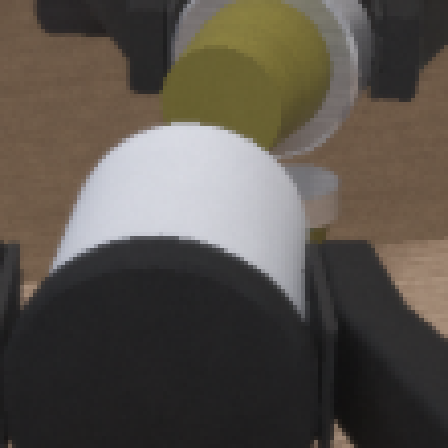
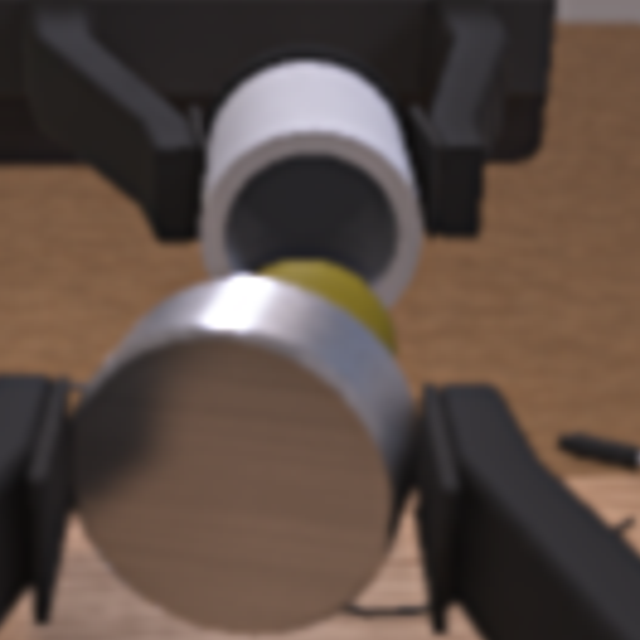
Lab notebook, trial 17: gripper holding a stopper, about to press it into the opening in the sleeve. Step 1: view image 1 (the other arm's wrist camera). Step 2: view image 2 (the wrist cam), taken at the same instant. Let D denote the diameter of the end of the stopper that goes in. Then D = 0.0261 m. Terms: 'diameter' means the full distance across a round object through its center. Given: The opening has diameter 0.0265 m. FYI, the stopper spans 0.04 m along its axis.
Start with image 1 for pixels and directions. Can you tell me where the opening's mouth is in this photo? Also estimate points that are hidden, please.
(190, 234)

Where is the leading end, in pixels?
(220, 107)

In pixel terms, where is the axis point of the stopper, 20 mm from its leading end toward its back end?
(253, 75)

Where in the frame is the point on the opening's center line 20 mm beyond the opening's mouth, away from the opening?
(200, 182)

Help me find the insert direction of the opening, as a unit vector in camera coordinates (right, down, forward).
[-0.10, 0.38, -0.92]

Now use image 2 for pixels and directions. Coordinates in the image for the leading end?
(310, 342)

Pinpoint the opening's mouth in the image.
(311, 237)

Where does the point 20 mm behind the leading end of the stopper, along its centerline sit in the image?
(272, 408)

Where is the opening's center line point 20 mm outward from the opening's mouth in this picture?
(314, 284)

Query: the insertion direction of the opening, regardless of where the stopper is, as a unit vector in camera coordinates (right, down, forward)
[0.02, -0.40, 0.92]

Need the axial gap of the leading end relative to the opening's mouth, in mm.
47.6 mm

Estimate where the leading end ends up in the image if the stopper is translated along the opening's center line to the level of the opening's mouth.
(302, 219)

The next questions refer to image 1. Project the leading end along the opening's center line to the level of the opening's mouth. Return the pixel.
(200, 217)

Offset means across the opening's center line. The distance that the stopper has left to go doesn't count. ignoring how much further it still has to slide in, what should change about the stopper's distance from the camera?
make it farther

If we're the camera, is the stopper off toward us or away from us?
toward us

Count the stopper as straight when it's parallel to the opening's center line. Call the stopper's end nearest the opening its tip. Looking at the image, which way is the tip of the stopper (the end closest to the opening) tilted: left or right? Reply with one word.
left

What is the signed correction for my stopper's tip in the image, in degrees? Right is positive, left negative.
14°
